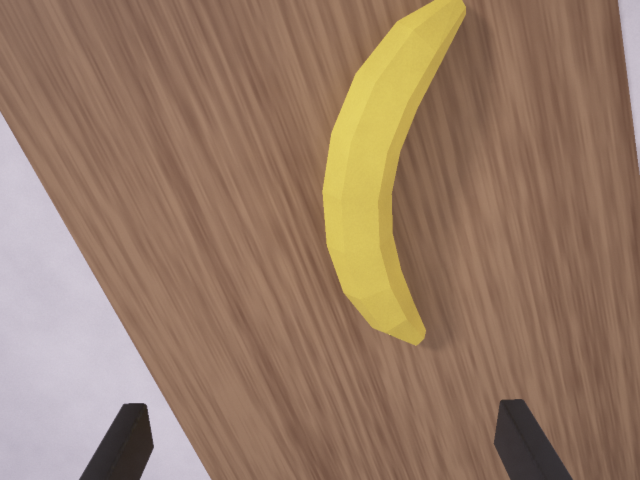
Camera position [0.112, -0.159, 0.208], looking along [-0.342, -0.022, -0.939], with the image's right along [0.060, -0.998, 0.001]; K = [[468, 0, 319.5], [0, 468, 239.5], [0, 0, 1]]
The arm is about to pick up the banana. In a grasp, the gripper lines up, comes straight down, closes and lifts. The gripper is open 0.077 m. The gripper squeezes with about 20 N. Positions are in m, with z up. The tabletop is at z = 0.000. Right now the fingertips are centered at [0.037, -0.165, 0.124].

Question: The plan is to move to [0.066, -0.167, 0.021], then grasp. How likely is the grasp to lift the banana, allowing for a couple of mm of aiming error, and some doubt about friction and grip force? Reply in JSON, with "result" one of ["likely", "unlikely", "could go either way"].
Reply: {"result": "could go either way"}
